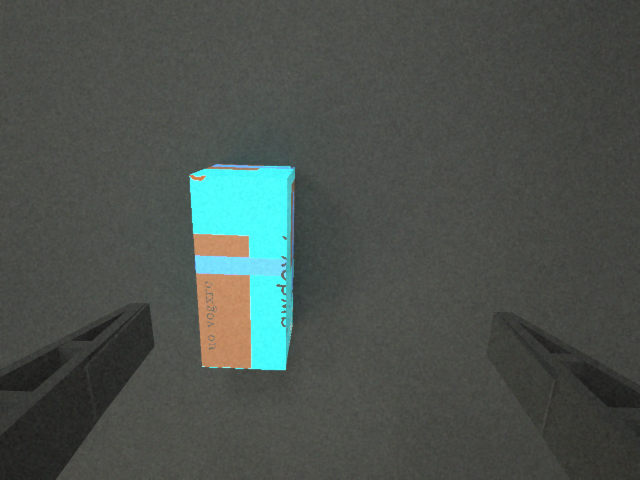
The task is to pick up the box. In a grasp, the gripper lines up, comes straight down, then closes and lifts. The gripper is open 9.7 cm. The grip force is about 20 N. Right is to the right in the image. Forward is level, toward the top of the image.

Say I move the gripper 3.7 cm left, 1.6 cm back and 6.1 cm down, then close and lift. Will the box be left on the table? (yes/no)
yes

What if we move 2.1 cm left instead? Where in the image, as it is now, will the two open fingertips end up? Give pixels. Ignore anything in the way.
(78, 324) and (414, 333)

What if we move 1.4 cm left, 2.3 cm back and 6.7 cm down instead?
(189, 295) and (394, 300)

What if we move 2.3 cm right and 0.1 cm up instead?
(231, 326) and (572, 335)

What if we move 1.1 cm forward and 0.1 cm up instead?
(145, 290) and (496, 299)

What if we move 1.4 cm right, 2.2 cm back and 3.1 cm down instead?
(232, 335) and (486, 341)

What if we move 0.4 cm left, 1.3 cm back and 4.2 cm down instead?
(190, 300) and (431, 306)

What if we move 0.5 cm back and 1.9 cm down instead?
(177, 310) and (465, 318)

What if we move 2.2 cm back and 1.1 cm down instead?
(175, 366) and (466, 374)
